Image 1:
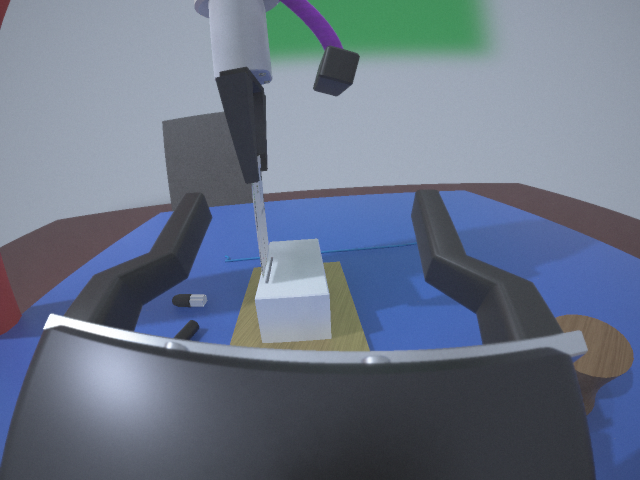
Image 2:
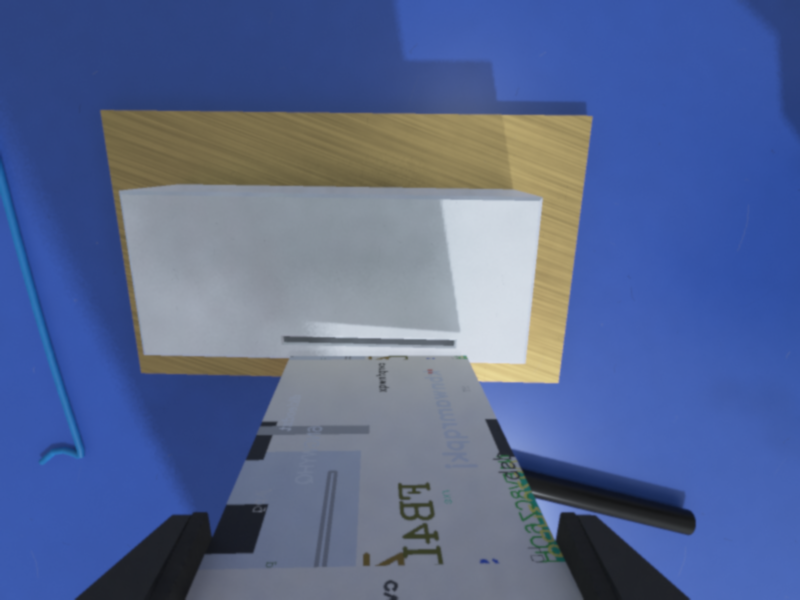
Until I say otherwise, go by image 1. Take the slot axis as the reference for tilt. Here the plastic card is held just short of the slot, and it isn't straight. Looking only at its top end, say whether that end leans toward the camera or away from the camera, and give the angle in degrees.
Toward the camera, 4°

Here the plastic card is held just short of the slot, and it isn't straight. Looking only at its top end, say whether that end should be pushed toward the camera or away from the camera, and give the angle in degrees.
Away from the camera, 4°

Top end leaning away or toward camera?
toward

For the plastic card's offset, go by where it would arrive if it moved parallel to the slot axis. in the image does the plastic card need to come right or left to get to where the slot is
right

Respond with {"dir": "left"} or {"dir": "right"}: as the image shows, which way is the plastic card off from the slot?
{"dir": "left"}

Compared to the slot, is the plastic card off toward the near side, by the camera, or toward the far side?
Toward the near side, 3.5 mm.
